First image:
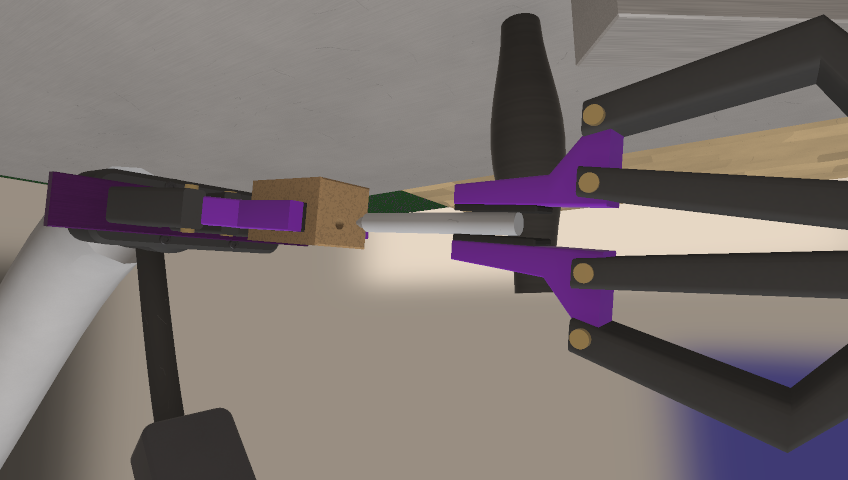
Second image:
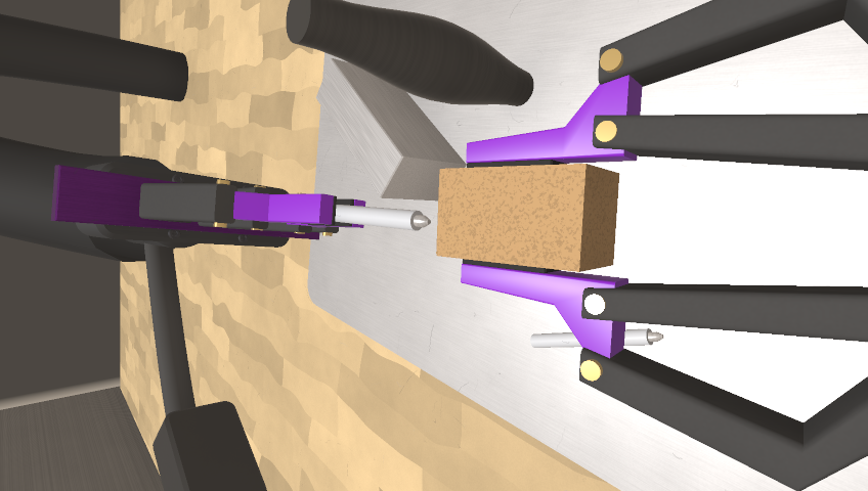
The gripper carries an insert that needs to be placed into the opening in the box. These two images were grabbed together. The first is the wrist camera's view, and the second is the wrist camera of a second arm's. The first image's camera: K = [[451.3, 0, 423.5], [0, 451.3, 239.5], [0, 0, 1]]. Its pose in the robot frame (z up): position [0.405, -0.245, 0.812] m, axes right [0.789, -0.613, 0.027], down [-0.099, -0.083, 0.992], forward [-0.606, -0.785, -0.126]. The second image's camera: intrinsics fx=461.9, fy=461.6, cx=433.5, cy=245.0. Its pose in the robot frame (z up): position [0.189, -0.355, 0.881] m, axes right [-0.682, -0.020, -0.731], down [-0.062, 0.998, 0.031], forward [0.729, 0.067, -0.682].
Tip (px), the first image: x=357, y=222
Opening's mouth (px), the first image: x=339, y=224
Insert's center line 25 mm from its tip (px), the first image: x=416, y=222
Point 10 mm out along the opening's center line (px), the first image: x=359, y=224
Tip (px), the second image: x=429, y=221
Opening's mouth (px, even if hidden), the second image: x=453, y=220
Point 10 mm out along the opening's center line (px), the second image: x=427, y=219
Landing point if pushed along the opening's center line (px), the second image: x=455, y=223
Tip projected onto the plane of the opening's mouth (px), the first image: x=338, y=221
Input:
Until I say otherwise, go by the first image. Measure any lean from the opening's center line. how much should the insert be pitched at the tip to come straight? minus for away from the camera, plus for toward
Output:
-2°
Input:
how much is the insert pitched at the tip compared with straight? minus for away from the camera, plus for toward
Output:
+2°
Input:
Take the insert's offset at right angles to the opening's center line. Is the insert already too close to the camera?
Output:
Yes
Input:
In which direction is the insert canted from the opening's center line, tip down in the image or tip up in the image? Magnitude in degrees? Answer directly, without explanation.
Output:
1° down
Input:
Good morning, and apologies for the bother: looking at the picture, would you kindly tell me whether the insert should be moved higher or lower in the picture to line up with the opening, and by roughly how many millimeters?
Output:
Lower, by 1 mm
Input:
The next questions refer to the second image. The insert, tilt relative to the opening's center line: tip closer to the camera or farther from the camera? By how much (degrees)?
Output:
1° closer
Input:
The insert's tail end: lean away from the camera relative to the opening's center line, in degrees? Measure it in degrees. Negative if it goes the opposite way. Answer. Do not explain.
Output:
1
